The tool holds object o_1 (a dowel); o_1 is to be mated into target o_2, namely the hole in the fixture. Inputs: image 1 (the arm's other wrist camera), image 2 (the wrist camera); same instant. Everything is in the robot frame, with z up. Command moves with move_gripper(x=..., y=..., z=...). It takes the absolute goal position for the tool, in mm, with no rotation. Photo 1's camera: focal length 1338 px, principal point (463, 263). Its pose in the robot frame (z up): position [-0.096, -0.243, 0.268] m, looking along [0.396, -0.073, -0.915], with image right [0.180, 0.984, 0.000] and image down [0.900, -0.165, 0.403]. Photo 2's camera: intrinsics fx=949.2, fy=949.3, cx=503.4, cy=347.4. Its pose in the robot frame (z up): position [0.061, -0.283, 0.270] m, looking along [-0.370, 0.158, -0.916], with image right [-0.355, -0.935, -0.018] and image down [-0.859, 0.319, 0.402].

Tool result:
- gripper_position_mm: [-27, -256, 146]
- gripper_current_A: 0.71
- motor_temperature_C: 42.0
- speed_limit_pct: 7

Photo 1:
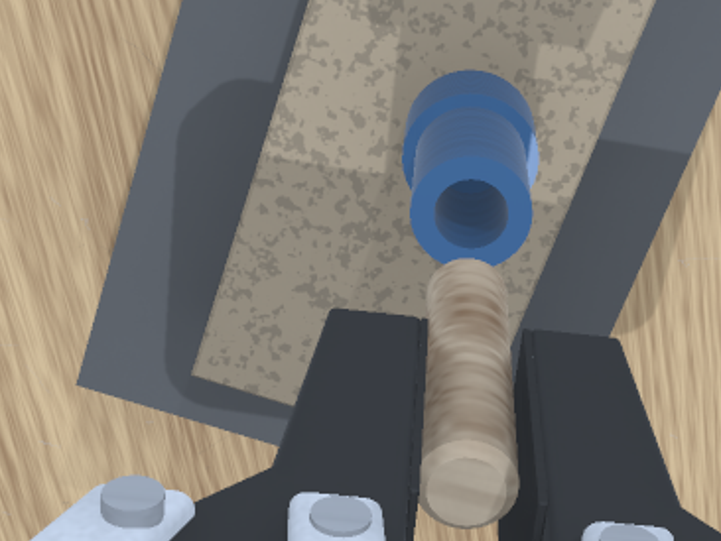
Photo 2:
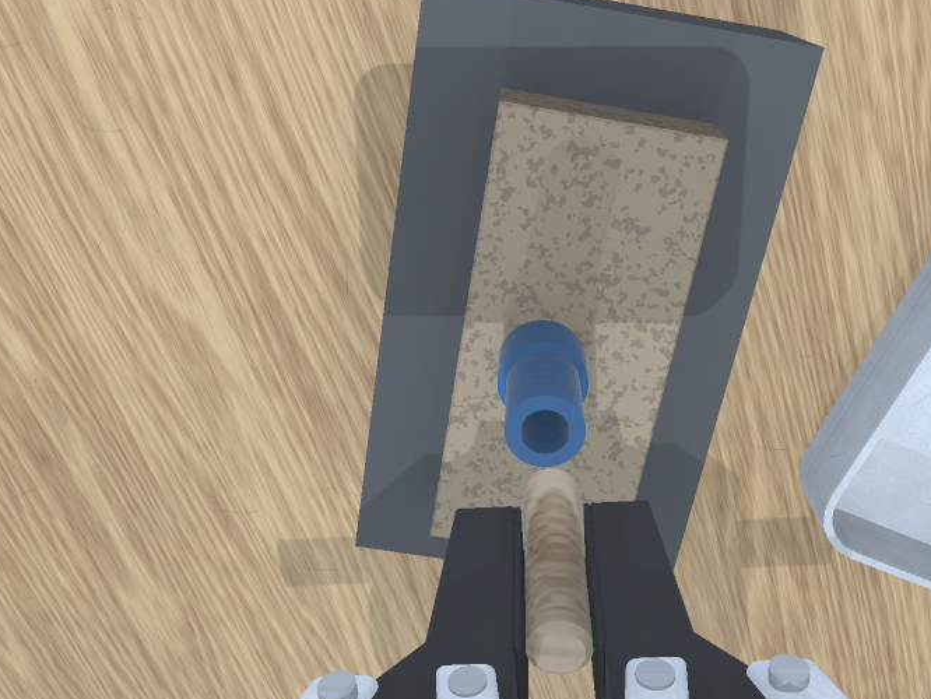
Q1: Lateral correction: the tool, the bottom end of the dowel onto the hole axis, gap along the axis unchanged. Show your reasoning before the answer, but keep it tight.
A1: Now at [-27, -256, 146]
Move by [-1, 1, 0]
x: -27 - 1 = -28
y: -256 + 1 = -255
z: 146 + 0 = 146
So: move_gripper(x=-28, y=-255, z=146)
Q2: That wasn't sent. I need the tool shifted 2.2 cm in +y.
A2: move_gripper(x=-27, y=-234, z=146)
